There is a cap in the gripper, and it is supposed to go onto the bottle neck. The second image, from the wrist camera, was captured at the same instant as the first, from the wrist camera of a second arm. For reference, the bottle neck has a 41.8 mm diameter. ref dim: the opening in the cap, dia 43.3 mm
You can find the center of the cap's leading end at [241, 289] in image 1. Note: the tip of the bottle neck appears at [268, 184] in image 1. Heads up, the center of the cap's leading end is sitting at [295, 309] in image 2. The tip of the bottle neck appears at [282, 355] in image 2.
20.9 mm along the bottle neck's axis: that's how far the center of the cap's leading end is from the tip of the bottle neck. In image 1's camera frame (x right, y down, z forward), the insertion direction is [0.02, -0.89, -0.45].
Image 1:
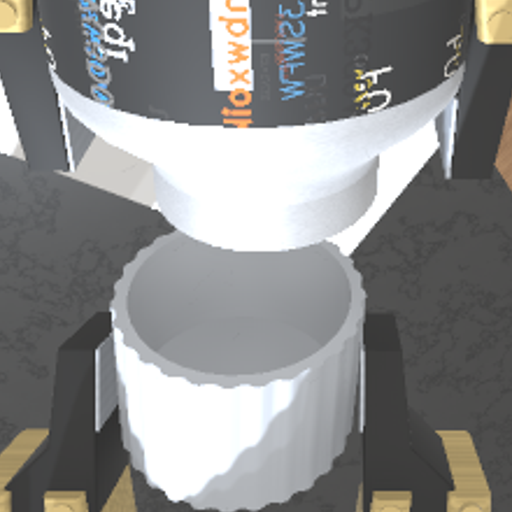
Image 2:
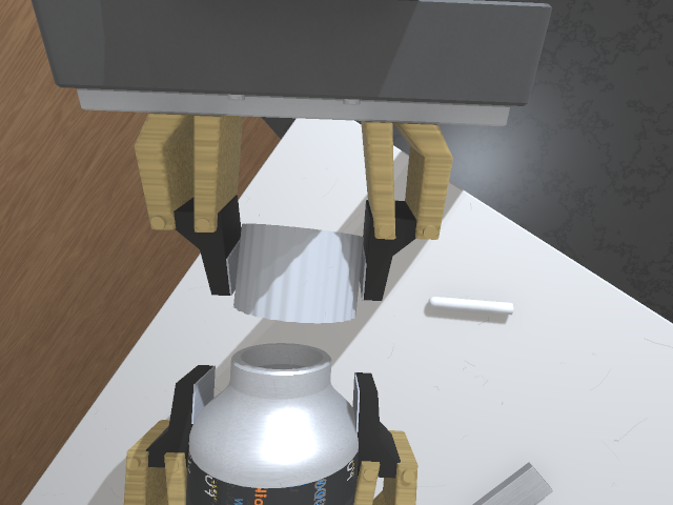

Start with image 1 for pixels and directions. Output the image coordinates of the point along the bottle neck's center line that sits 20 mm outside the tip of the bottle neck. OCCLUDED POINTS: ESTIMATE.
[270, 266]

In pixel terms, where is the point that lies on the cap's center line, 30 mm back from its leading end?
[239, 398]

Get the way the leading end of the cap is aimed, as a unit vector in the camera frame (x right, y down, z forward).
[0.08, -0.89, -0.44]

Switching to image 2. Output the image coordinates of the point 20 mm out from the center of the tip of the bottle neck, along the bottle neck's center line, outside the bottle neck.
[285, 308]

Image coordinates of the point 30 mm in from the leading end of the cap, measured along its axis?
[303, 236]

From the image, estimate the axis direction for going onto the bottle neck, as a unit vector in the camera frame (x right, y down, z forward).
[-0.05, 1.00, -0.01]

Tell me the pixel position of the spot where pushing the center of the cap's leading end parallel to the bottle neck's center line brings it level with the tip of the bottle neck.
[293, 360]

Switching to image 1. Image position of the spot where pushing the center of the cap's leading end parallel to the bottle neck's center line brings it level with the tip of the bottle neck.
[237, 201]

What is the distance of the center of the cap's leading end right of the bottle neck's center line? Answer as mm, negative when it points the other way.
-5.9

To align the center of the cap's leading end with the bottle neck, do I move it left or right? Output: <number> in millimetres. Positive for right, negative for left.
5.9

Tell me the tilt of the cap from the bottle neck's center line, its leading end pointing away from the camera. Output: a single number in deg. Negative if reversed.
0

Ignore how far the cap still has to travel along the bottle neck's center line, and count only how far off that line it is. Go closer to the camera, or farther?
Farther.

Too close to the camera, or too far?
Too close.

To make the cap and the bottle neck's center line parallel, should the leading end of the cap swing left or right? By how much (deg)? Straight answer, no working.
Left, 3 degrees

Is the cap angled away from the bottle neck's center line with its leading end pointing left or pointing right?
Right
